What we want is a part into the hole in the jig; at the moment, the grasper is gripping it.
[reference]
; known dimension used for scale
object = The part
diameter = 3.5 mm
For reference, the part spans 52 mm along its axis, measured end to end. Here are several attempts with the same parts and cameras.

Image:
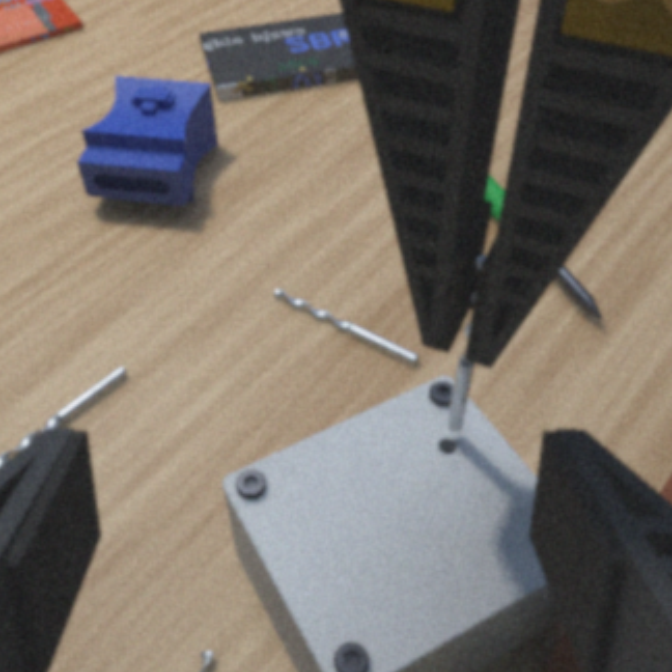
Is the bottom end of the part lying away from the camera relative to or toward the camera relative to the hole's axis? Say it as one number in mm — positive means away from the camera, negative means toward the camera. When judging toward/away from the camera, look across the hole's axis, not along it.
3.2

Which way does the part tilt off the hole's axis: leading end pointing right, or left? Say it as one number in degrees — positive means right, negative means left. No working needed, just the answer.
1

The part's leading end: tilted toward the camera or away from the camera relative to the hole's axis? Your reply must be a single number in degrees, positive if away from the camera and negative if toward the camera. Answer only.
1

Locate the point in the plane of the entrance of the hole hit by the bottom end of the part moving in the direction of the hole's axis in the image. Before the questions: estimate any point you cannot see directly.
(453, 435)

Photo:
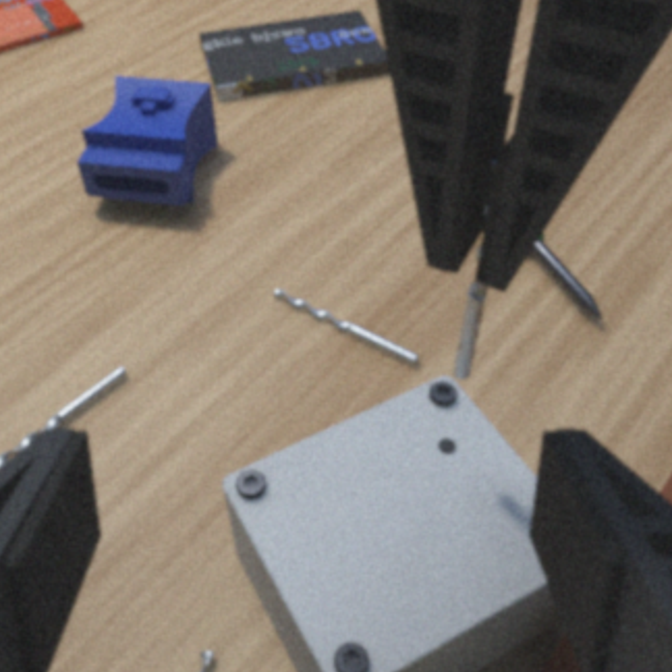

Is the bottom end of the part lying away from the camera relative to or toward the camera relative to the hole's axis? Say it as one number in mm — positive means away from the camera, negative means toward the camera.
0.0

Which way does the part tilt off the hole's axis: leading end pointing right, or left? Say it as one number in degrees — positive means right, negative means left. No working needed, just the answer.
0

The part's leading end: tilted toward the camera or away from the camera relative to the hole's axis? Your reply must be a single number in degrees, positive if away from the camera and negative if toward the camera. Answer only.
0

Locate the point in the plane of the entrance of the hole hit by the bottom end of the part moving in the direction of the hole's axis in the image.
(447, 446)

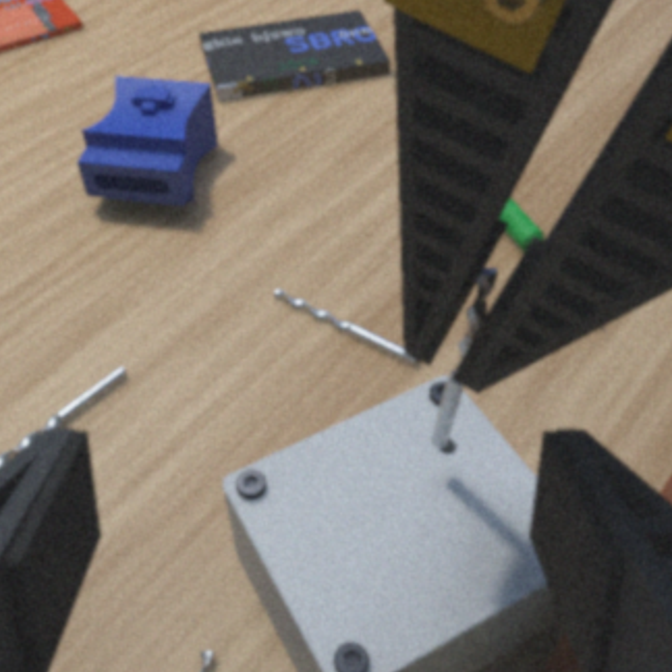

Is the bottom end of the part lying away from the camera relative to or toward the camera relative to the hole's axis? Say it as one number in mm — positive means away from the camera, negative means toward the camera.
-5.7

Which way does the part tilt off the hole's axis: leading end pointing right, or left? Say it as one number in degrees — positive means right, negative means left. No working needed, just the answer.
-3

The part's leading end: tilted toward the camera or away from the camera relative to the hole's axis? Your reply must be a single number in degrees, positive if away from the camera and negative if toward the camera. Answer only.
1

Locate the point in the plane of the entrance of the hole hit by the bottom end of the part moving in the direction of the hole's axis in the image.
(434, 465)

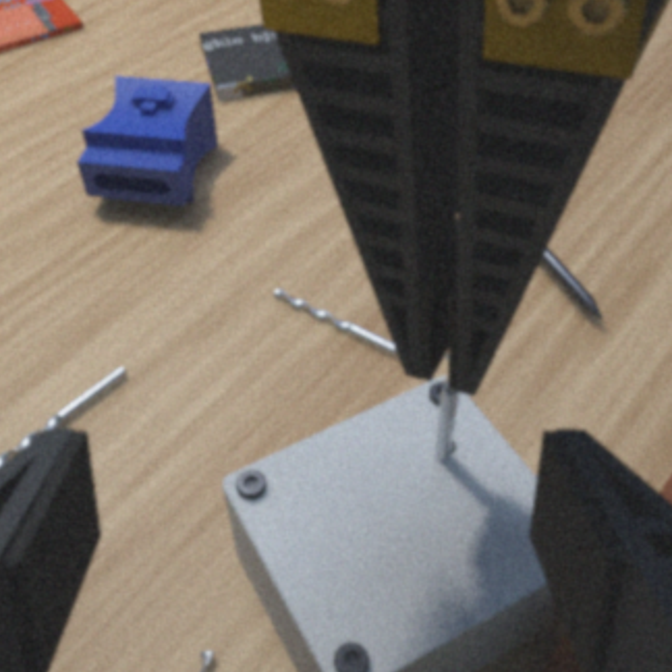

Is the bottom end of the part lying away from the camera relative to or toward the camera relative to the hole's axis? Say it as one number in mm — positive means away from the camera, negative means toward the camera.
-2.7

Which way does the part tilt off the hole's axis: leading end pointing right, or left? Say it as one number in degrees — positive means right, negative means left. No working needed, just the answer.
2

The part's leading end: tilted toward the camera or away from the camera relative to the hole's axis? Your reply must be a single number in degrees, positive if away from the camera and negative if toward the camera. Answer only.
-1

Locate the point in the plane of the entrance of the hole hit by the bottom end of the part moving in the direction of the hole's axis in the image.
(442, 455)

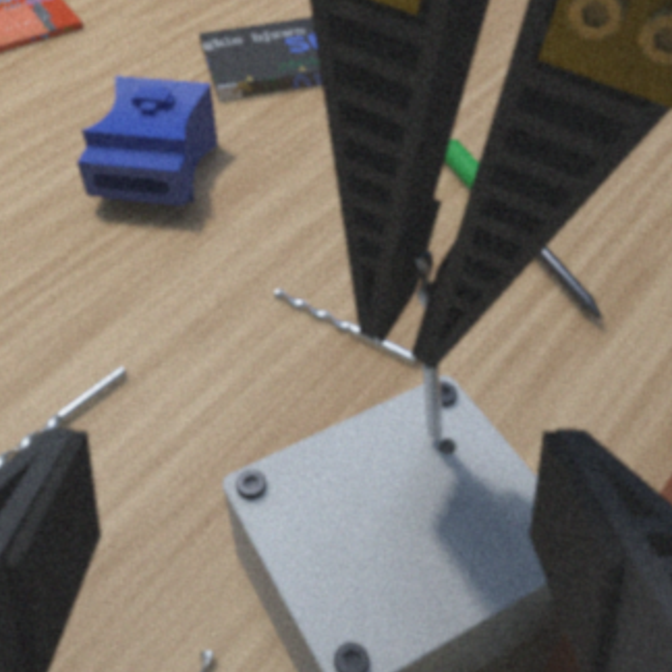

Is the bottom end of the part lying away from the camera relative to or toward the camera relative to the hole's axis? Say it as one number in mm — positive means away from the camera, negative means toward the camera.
0.9

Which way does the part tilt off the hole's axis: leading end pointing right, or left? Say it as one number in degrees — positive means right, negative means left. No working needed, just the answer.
8

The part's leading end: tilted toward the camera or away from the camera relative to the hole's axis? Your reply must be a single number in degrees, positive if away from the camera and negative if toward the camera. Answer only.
-2

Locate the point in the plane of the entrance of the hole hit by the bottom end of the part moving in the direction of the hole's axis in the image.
(434, 440)
